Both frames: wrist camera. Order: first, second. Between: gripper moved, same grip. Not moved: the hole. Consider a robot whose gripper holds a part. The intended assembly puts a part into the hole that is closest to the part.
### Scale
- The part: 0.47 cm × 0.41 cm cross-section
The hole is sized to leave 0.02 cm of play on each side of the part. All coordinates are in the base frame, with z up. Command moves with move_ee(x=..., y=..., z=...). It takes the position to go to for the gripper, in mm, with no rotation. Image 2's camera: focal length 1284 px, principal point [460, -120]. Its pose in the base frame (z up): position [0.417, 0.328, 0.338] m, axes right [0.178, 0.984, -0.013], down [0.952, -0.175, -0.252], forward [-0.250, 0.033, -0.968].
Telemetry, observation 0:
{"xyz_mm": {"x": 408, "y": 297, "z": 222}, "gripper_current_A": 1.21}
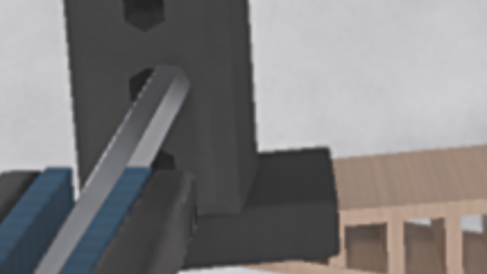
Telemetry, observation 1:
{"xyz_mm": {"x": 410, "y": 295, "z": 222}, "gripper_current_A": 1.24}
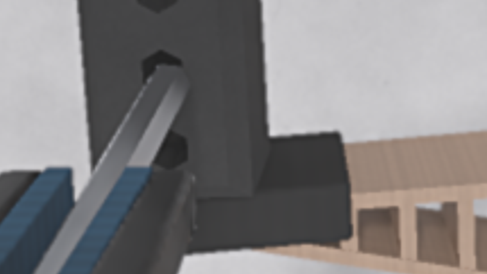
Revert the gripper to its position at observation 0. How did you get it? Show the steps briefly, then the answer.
Now at {"x": 410, "y": 295, "z": 222}
Move by {"x": -2, "y": 2, "z": 0}
x: 410 - 2 = 408
y: 295 + 2 = 297
z: 222 + 0 = 222
Final answer: move_ee(x=408, y=297, z=222)
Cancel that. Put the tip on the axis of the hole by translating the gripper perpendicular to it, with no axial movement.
move_ee(x=409, y=294, z=222)
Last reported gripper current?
1.24 A
